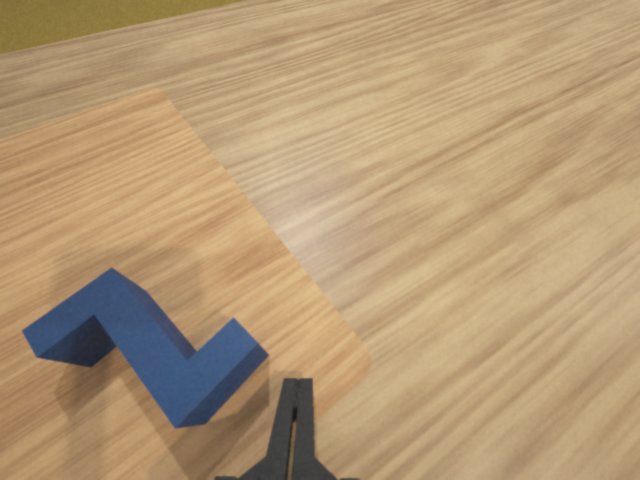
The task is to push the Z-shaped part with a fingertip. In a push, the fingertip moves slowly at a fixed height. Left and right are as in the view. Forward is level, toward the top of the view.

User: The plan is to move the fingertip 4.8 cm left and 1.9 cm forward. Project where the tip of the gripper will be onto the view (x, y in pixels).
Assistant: (208, 345)

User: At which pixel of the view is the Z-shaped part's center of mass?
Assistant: (157, 344)

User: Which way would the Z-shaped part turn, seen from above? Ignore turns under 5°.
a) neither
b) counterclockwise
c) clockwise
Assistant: b
